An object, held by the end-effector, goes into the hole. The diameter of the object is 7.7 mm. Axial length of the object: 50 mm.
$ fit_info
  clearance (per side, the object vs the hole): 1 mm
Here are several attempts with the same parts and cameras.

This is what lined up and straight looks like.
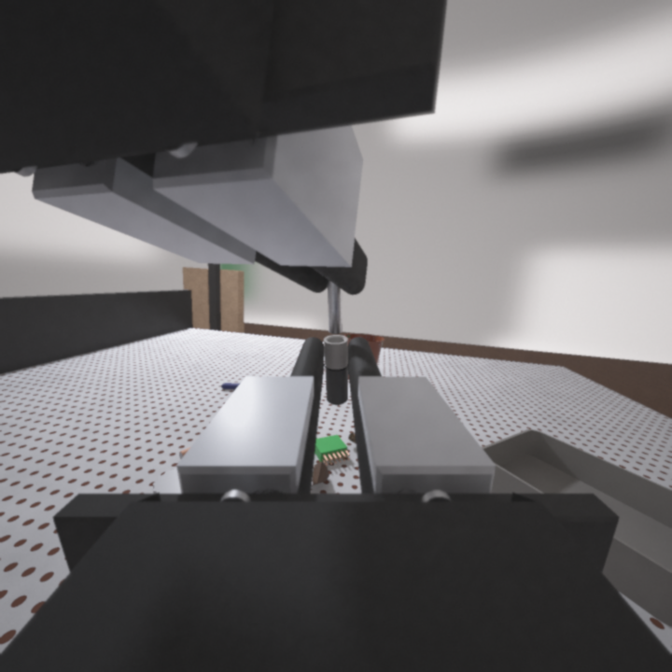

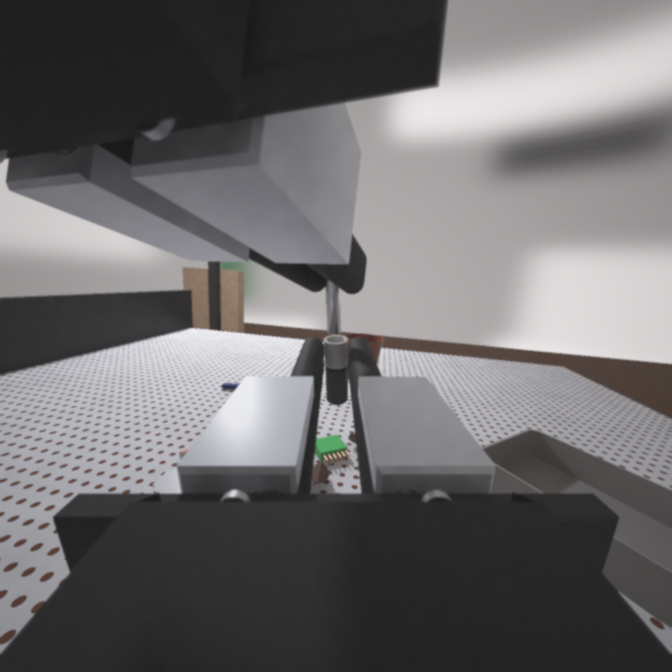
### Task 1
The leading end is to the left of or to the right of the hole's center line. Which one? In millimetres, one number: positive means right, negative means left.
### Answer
-0.9

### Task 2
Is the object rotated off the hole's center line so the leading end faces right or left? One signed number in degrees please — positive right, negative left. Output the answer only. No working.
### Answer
0

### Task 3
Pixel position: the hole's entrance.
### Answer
(335, 339)

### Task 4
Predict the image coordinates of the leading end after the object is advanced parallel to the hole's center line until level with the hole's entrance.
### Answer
(334, 341)

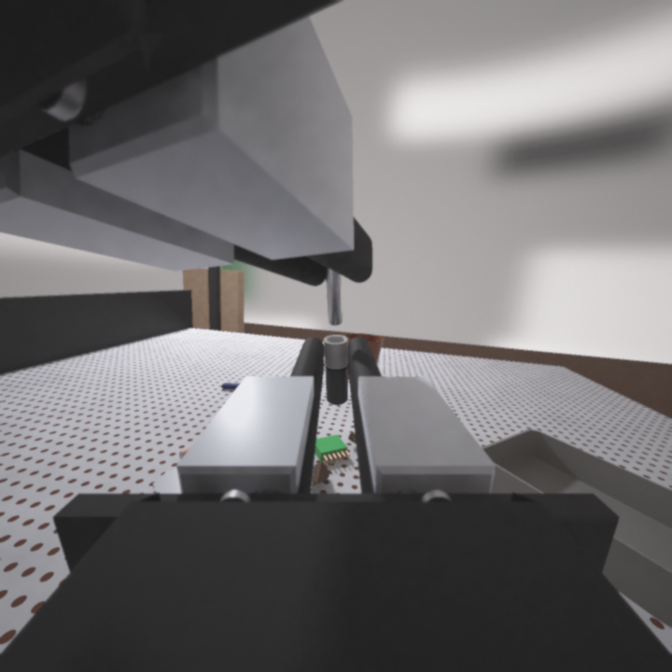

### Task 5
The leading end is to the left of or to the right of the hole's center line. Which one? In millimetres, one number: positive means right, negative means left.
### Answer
0.0

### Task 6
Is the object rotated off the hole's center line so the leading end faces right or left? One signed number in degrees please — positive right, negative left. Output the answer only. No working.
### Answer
+1

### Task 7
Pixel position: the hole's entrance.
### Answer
(335, 339)

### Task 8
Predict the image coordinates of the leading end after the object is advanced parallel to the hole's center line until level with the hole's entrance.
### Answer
(335, 342)

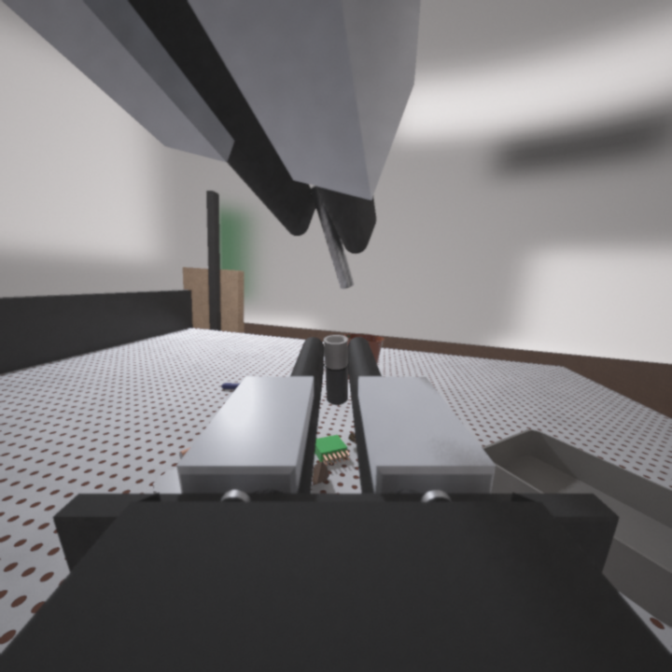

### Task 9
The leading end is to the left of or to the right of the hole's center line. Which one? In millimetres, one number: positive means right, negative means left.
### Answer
+7.0

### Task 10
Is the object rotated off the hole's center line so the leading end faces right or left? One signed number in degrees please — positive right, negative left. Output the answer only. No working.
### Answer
+16

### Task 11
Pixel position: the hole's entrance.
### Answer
(335, 339)

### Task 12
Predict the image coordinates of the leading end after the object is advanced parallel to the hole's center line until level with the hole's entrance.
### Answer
(348, 340)

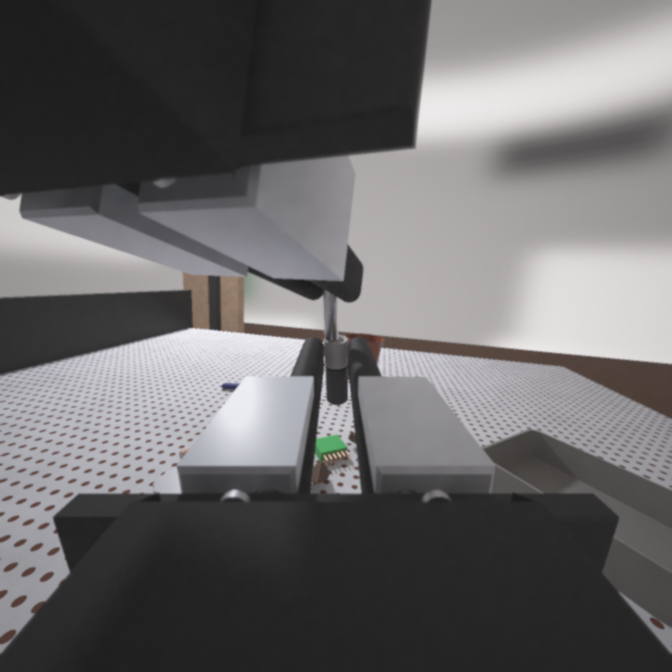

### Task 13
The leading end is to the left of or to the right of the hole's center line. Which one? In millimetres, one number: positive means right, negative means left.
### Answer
-2.3

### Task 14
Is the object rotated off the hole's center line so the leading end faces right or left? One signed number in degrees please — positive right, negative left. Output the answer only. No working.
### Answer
0

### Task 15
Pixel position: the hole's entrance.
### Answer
(335, 339)

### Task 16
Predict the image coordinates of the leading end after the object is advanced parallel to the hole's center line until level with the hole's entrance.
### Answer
(331, 340)

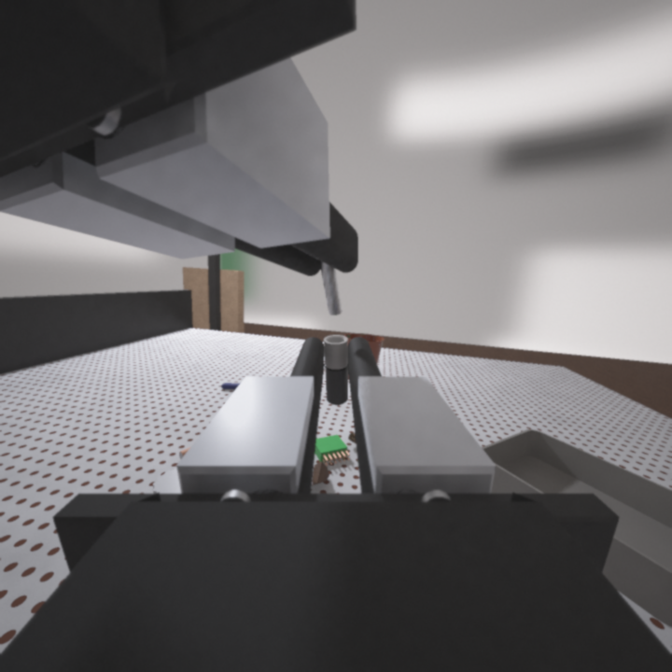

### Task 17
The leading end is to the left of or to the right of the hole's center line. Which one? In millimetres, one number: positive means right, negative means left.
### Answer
+0.4

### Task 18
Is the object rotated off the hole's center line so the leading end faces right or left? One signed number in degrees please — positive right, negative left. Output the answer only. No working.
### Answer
+8

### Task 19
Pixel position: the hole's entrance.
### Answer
(335, 339)

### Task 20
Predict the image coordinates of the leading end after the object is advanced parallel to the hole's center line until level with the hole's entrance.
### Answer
(336, 338)

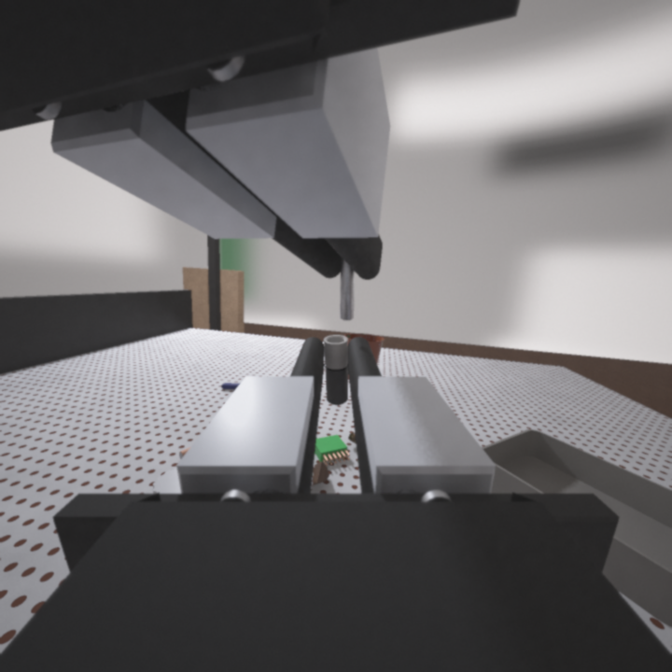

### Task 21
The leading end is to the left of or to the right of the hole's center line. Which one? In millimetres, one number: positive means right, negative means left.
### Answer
+6.4

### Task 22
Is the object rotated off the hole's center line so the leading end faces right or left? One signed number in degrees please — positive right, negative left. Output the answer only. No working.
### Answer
-1

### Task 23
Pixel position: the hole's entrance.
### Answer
(335, 339)

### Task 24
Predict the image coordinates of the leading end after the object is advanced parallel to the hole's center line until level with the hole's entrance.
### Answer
(346, 339)
